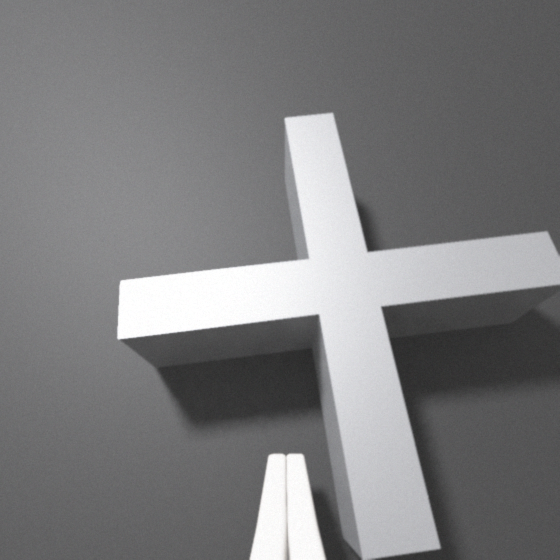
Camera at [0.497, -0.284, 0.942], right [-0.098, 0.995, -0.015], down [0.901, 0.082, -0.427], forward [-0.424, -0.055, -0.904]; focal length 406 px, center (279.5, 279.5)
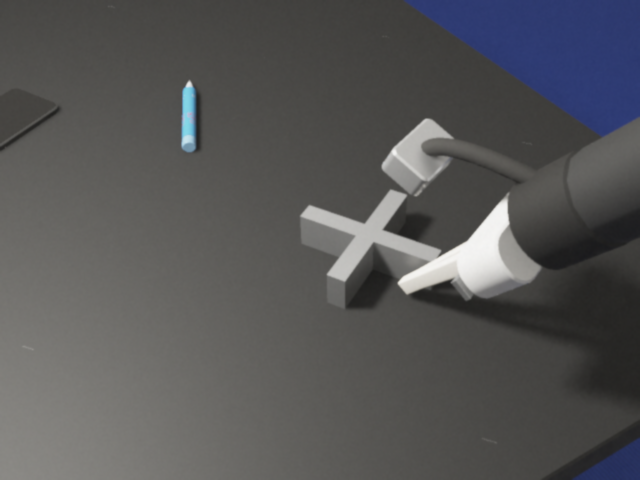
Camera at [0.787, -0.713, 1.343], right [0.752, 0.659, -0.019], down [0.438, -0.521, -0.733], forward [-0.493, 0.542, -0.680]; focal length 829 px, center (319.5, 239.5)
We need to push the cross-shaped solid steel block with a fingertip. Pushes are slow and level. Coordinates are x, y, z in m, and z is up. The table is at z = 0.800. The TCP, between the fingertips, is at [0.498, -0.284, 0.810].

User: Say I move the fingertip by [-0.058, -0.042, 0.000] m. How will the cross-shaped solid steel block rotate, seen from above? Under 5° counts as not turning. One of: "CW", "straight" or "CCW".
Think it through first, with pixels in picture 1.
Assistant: The push goes from [286, 474] to [183, 283].
In picture 1, it goes mostly up.
The center of mass is at [337, 304]. Projected to the push's height, it's at [335, 312].
The push's line passes left of the center of mass.
Pushing up, left of the center of mass, turns it clockwise.
Answer: CW
